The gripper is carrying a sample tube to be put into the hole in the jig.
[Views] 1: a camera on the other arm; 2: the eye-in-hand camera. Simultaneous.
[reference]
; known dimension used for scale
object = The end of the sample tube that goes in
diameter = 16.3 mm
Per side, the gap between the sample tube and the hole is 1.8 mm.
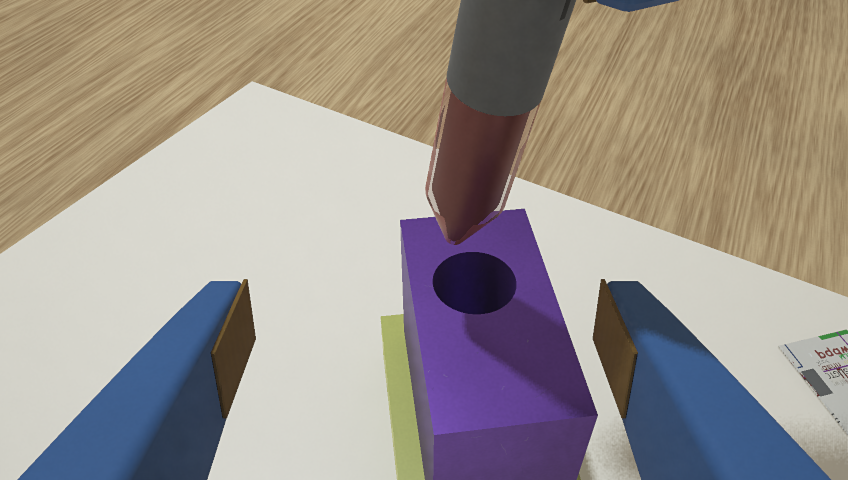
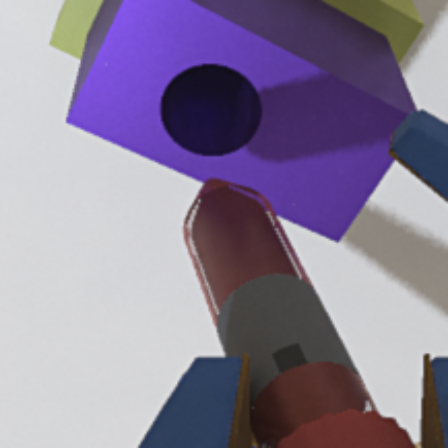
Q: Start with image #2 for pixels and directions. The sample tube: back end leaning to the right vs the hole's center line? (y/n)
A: Yes
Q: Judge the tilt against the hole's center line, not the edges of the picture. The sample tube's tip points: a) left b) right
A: a
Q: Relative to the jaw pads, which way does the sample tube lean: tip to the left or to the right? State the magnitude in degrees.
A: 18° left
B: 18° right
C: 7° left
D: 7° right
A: A
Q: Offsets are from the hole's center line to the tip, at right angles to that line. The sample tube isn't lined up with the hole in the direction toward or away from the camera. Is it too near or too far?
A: Too far
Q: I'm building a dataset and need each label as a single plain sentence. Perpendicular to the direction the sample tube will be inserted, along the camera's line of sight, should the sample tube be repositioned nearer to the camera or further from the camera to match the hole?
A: It should be repositioned nearer to the camera.
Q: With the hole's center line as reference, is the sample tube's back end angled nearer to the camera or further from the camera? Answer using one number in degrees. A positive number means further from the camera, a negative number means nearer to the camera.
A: -1
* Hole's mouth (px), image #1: (474, 281)
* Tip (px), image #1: (454, 237)
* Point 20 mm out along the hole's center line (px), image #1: (479, 220)
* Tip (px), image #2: (212, 187)
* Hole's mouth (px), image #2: (211, 111)
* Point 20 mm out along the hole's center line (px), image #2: (212, 159)
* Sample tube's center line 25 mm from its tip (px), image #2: (243, 257)
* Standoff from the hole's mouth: 18.4 mm
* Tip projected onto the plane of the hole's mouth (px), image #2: (211, 141)
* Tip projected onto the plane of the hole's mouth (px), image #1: (451, 293)
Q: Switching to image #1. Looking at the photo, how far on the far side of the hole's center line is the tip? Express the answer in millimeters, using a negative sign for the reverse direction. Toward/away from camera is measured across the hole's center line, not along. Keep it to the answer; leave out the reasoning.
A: -4.2
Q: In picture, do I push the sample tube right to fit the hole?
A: Yes
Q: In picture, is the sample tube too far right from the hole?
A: No
